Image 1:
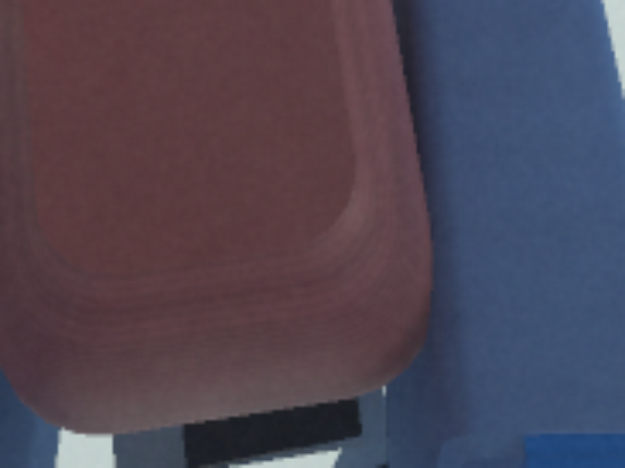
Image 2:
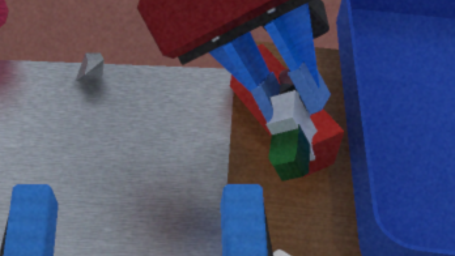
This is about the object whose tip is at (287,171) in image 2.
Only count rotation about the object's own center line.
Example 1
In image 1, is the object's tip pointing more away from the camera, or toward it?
Away
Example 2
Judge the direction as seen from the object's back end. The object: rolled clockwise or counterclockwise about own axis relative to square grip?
Counterclockwise
